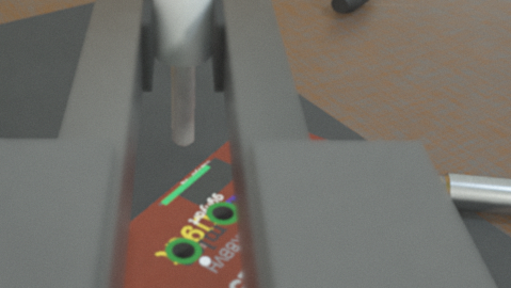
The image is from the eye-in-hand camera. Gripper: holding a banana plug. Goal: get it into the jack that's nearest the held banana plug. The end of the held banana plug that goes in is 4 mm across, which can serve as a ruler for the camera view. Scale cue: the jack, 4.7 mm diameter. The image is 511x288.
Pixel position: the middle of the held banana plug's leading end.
[183, 141]
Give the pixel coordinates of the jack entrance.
[183, 250]
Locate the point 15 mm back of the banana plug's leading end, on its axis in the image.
[183, 68]
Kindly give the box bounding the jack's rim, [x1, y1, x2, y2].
[171, 242, 195, 259]
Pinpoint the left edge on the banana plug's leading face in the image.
[175, 141]
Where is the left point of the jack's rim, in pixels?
[171, 250]
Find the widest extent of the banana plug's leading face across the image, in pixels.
15 px
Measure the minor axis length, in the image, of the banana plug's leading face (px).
9 px
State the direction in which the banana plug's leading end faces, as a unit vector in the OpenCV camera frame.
[0.02, 0.90, 0.44]
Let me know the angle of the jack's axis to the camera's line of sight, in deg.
47°
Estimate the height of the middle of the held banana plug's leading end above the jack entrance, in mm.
25.9 mm
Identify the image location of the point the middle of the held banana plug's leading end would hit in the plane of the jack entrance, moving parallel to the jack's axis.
[183, 250]
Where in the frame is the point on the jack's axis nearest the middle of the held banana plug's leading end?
[183, 141]
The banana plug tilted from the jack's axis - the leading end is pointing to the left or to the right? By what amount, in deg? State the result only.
0°
